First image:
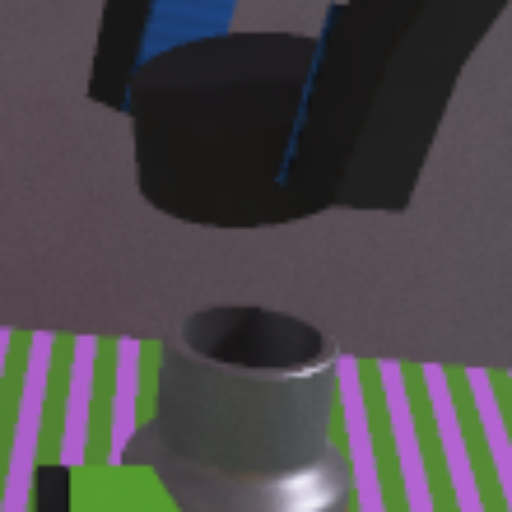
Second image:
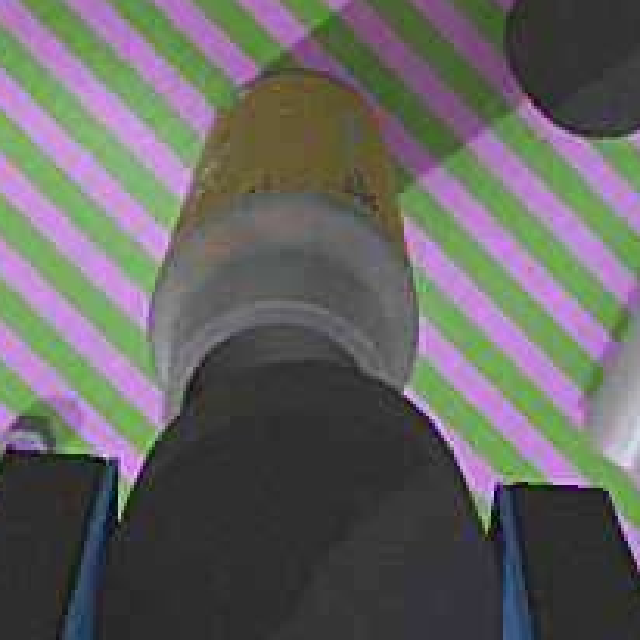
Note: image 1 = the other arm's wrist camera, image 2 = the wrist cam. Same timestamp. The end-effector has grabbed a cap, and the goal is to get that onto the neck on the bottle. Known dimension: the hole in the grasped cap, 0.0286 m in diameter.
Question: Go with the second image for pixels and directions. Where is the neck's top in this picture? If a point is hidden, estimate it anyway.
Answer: [278, 417]

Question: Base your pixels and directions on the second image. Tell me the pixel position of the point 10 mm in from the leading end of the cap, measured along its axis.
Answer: [300, 593]

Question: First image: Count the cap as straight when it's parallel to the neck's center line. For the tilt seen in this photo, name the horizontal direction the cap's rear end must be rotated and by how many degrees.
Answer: Right, 8°

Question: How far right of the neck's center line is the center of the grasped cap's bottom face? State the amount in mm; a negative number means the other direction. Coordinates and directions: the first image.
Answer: -3.2

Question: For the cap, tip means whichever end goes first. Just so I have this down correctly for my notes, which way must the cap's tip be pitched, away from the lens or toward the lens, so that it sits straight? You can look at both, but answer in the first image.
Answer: Toward

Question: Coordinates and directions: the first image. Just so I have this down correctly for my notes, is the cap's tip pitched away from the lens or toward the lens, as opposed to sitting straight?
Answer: Away

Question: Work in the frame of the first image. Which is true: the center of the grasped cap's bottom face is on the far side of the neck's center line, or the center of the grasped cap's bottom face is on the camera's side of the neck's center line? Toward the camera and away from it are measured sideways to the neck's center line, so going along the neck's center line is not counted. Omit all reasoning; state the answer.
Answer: Far side

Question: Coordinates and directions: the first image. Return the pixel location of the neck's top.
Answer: [251, 336]

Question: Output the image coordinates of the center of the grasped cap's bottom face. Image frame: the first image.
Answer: [248, 174]

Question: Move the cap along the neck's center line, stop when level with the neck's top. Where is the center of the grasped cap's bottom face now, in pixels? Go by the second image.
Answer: [303, 404]

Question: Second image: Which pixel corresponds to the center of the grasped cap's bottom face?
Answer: [299, 543]

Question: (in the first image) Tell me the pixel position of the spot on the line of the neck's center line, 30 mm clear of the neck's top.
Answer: [274, 147]

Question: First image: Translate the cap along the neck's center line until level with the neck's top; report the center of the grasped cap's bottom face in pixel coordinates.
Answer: [230, 331]
